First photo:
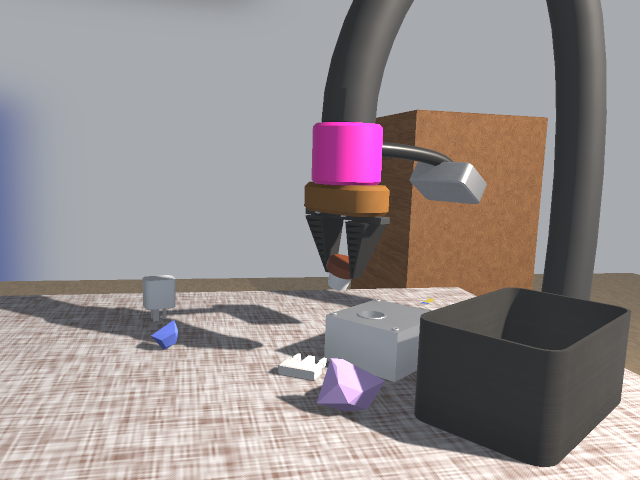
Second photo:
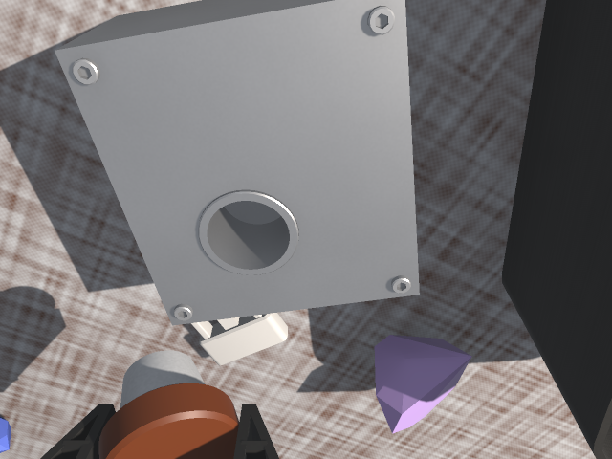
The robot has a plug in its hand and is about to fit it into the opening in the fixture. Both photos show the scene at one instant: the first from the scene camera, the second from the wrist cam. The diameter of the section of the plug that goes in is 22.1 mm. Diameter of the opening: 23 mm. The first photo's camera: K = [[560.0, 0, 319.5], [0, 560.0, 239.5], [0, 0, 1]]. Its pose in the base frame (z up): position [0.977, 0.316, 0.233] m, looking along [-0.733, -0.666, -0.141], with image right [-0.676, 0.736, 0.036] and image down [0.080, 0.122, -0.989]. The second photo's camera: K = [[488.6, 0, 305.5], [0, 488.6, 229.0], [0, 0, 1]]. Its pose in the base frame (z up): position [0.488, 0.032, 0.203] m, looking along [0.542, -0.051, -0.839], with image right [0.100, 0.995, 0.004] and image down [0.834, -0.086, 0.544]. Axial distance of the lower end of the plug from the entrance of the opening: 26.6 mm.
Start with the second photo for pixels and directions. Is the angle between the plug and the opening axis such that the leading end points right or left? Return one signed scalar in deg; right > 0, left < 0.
-21
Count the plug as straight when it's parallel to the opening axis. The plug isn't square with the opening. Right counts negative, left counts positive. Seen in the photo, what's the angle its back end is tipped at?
-21°
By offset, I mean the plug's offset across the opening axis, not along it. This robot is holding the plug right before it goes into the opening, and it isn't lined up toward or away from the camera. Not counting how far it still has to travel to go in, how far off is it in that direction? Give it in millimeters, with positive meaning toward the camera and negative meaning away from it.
-31.3 mm
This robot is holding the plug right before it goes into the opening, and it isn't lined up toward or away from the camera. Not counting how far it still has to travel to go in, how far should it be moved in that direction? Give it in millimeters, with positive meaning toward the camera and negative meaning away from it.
+31.3 mm
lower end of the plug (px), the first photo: (337, 285)
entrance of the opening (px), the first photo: (372, 314)
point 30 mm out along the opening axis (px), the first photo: (373, 282)
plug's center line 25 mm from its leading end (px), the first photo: (344, 262)
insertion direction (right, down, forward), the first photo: [-0.04, 0.99, 0.14]
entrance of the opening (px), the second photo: (248, 236)
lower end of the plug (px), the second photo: (160, 376)
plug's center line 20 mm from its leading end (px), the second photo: (172, 441)
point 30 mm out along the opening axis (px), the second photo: (235, 310)
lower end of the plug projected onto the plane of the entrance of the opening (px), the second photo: (181, 307)
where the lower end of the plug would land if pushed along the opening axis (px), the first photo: (336, 312)
